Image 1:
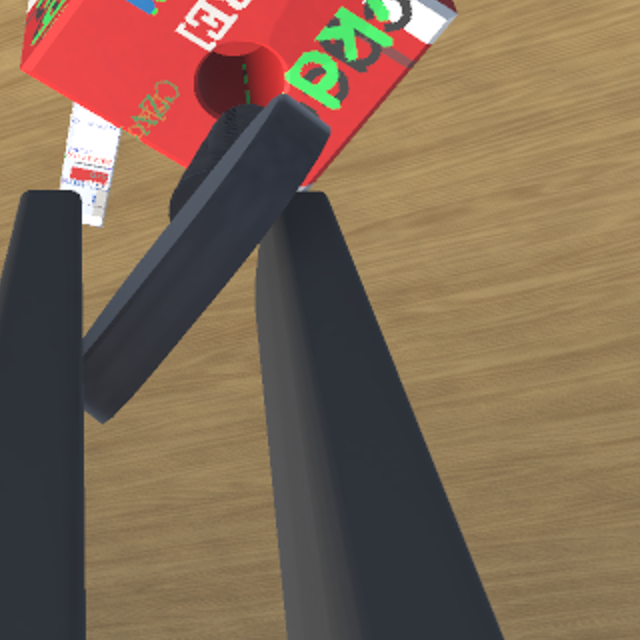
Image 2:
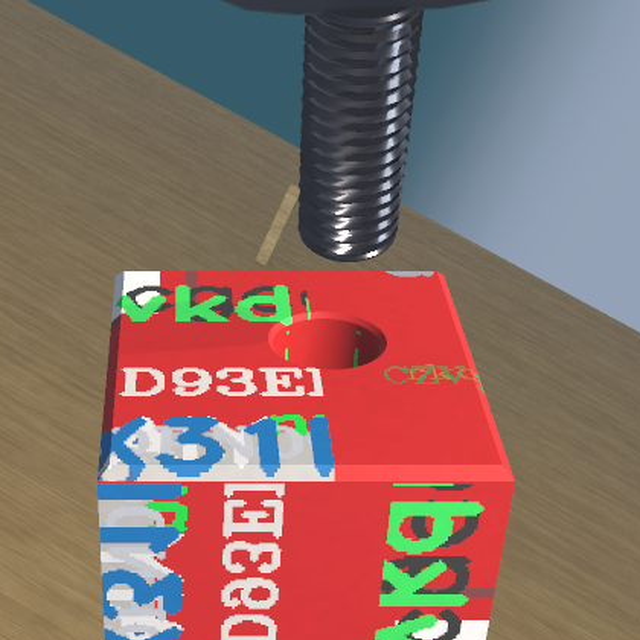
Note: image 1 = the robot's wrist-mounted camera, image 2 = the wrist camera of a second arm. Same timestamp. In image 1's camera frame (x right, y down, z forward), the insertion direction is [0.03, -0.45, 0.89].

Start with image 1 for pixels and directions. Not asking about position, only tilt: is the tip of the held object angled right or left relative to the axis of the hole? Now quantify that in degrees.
right, 11°
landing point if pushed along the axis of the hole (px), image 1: (246, 97)
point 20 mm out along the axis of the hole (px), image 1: (258, 226)
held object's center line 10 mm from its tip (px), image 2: (358, 84)
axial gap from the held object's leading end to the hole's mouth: 6.7 mm
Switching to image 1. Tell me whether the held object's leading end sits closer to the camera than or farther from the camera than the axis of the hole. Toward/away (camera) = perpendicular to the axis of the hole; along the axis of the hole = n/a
farther
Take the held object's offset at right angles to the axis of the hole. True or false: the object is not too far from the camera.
False
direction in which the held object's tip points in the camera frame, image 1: [0.25, -0.25, 0.94]
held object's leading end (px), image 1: (251, 141)
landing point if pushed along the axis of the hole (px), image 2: (339, 331)
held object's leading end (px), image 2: (347, 230)
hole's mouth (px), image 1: (241, 82)
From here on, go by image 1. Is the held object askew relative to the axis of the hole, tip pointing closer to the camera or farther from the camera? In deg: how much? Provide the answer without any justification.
farther, 13°
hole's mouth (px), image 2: (327, 339)
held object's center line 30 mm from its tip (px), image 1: (167, 301)
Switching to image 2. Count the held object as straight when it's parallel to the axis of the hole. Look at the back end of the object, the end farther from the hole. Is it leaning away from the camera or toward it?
Toward it
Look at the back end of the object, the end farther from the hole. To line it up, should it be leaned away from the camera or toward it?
Away
